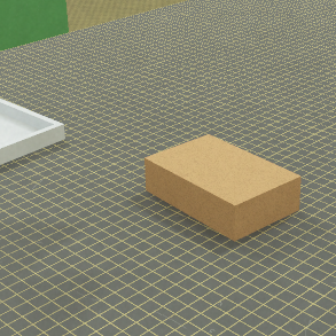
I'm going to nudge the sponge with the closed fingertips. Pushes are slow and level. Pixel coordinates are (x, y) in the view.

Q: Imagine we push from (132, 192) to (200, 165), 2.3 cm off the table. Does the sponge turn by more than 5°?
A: Yes
